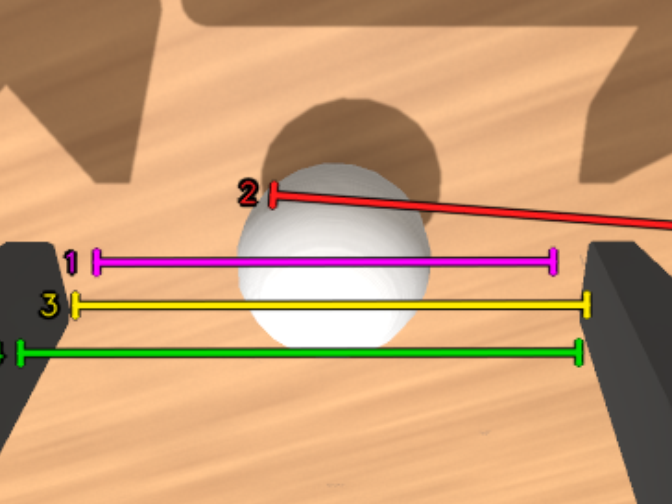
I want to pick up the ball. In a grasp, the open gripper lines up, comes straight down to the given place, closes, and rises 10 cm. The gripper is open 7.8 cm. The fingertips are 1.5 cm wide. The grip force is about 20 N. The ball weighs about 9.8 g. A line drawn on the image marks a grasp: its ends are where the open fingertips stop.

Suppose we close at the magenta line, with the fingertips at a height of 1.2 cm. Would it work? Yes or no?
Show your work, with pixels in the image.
Open fingertips: (96, 262) and (553, 261)
Way in: clear.
The fingers overlap it by 2.0 cm from their tips.
Width at the pads: 3.0 cm
Once gripped, the pads press on it head-on.
Weight: about 9.8 g
Center of mass: (334, 259), 0.3 cm horizontally from the middle of where it's gripped
The pads can hold that.
Answer: Yes
